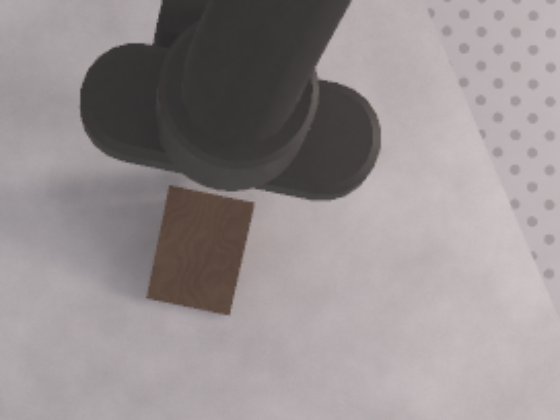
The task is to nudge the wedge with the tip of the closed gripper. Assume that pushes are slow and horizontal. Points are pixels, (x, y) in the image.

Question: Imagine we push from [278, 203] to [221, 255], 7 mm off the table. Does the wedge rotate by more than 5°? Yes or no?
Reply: Yes
